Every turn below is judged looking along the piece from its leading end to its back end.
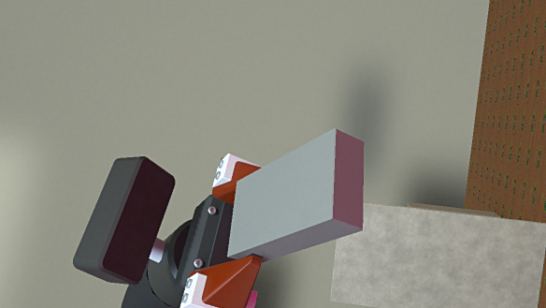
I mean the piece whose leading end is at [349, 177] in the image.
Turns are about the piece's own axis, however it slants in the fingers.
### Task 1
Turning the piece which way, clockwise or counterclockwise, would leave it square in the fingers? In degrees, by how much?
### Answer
6° clockwise
